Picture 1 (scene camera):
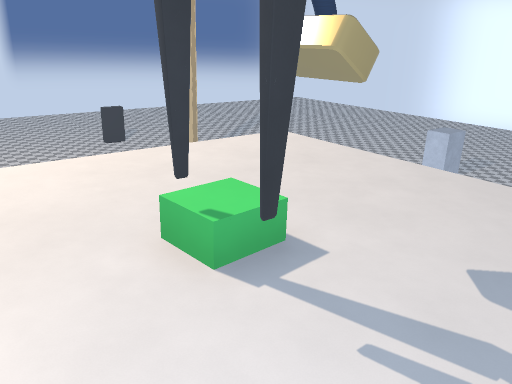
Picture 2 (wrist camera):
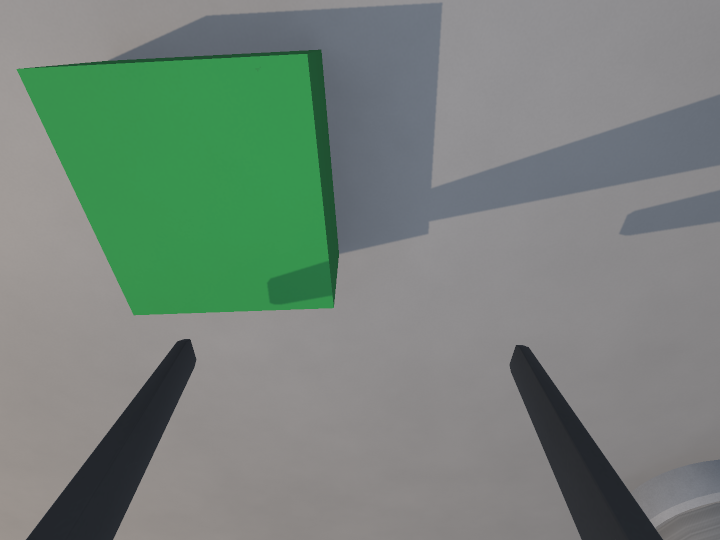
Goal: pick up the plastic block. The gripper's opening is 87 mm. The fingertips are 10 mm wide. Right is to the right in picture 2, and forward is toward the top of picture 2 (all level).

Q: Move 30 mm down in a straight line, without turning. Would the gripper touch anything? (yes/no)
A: yes
